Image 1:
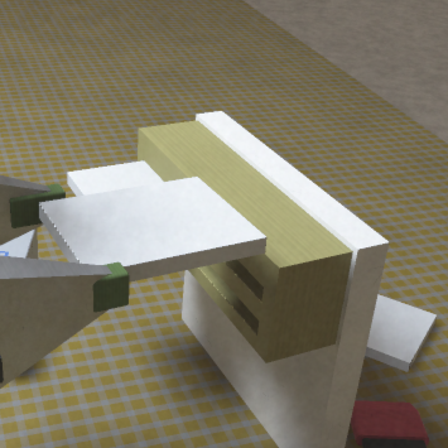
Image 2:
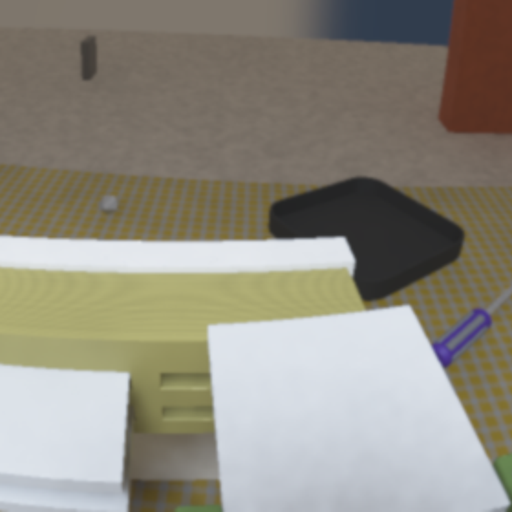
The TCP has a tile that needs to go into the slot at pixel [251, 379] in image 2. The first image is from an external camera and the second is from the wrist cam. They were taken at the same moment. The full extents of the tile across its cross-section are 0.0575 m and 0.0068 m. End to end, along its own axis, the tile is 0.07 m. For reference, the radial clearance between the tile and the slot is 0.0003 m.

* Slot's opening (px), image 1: x=228, y=258
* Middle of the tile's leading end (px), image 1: x=229, y=212
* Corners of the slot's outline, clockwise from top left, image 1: x=199, y=220, x=263, y=287, x=261, y=302, x=198, y=234
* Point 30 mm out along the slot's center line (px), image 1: x=166, y=272
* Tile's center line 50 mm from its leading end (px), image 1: x=112, y=234
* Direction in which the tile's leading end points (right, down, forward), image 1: [0.91, -0.16, 0.39]
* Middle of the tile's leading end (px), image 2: x=311, y=326
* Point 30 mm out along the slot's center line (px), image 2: x=262, y=451
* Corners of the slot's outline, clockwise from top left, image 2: x=160, y=373, x=339, y=365, x=336, y=380, x=161, y=388
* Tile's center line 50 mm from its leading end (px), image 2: x=353, y=469
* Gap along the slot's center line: 0.011 m
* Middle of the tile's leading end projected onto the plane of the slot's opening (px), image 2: x=304, y=302
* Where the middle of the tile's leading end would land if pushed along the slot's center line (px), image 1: x=252, y=208

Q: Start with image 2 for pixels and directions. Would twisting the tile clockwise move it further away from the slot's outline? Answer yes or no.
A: No

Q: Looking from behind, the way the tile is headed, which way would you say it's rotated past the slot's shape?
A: Counterclockwise.

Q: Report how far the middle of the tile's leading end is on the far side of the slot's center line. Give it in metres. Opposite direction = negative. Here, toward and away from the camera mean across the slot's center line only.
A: -0.029

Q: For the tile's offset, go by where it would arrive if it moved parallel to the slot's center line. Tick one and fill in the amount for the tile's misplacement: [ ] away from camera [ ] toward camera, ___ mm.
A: Toward camera, 29 mm
